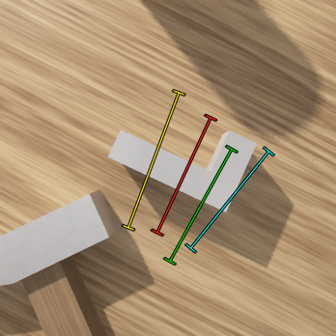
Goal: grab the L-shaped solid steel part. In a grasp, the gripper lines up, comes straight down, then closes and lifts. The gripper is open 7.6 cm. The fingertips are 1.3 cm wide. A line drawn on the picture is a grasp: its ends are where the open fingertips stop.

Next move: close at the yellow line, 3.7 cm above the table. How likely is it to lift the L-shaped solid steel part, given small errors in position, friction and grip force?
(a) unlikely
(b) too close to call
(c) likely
a
